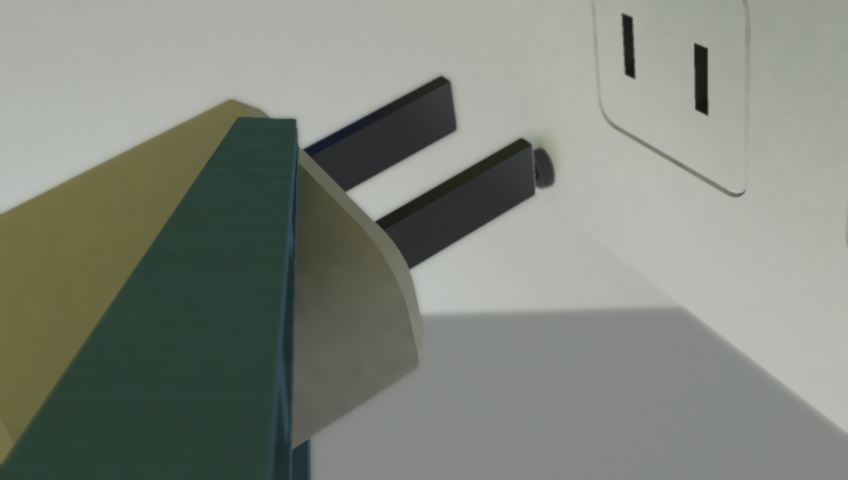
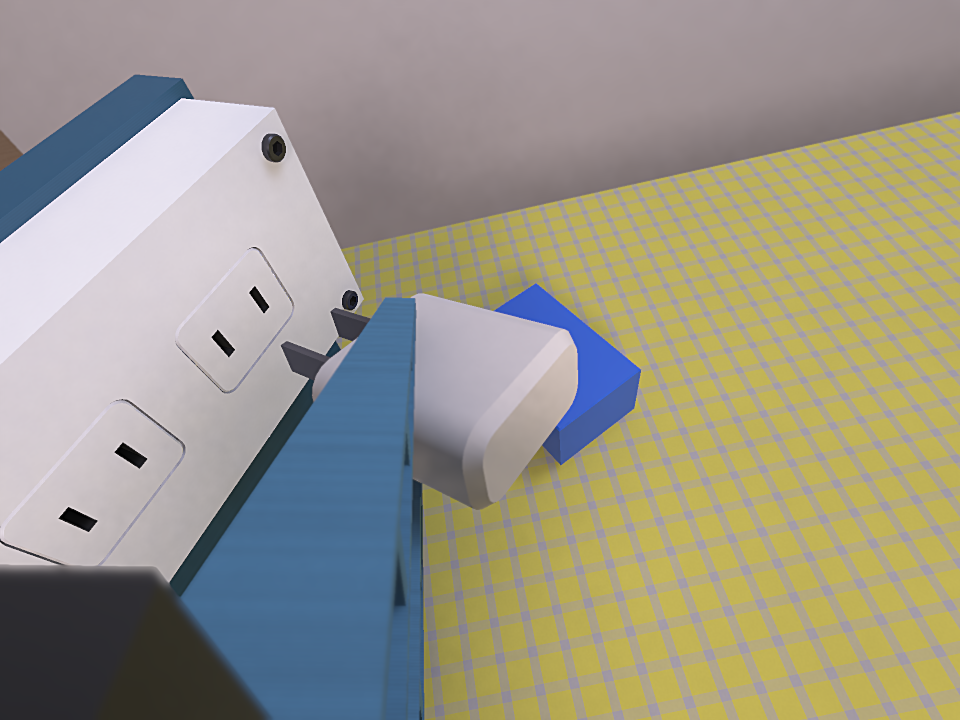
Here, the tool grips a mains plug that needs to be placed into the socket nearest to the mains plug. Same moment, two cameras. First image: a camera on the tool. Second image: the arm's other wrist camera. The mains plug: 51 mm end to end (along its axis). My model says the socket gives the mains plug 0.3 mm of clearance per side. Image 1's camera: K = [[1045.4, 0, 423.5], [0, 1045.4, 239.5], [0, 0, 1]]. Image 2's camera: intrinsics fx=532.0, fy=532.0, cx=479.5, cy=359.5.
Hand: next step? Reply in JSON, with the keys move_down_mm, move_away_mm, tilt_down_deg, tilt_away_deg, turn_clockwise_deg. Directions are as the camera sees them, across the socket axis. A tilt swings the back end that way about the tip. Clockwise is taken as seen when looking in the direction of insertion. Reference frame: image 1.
{"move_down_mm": -1.6, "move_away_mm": -0.5, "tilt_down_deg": -11, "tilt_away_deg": 4, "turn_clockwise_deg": -15}
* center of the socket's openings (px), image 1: (663, 62)
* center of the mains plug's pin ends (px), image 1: (490, 131)
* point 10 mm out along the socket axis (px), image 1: (577, 88)
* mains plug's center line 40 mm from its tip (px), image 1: (113, 344)
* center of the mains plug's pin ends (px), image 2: (313, 338)
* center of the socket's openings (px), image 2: (242, 321)
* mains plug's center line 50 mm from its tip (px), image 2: (529, 416)
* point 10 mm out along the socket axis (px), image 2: (278, 331)
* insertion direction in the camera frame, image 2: [-0.91, -0.24, 0.33]
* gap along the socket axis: 20 mm
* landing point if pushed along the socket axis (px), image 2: (237, 317)
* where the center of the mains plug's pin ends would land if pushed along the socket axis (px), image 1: (664, 78)

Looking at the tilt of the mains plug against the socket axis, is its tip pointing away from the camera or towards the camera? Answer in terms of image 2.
away

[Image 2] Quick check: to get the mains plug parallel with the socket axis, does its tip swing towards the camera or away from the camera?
towards
